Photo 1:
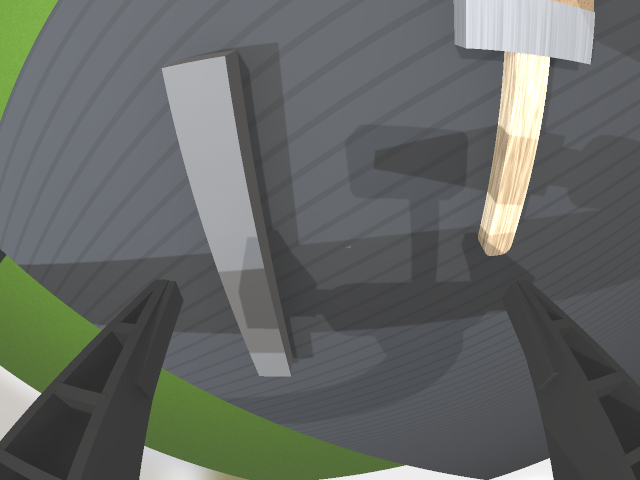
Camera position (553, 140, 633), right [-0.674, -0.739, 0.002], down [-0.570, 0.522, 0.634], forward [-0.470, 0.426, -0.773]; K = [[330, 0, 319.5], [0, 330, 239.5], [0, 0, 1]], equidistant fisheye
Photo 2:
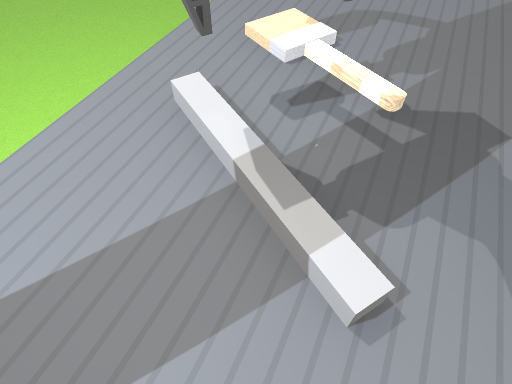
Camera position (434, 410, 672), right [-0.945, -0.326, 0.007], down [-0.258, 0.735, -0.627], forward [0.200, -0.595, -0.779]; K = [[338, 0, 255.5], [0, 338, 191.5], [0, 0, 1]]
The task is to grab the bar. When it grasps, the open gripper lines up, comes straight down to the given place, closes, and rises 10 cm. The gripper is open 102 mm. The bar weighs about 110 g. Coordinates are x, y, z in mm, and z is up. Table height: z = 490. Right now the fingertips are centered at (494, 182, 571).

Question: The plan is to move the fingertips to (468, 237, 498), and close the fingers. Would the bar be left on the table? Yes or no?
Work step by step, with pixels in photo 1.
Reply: Open fingertips: (208, 262) and (385, 264)
Their height above the table: 8 mm
Way in: clear.
The fingers overlap it by 12 mm from their tips.
Width at the pads: 25 mm
Once gripped, the pads press on it head-on.
Weight: about 110 g
Center of mass: (246, 267), 2 mm horizontally from the middle of where it's gripped
The pads can hold that.
Answer: No
